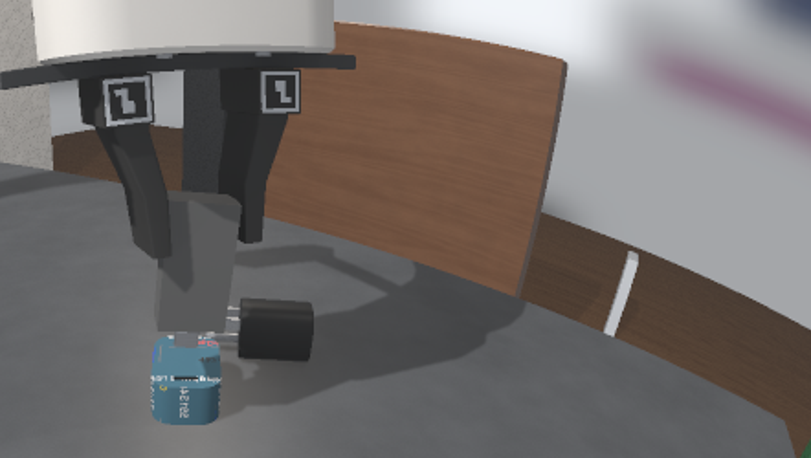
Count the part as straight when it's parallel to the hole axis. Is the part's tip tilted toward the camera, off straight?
Yes.

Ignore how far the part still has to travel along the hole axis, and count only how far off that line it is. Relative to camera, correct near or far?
Far

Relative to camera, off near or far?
Near

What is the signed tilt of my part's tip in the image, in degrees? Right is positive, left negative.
-4°
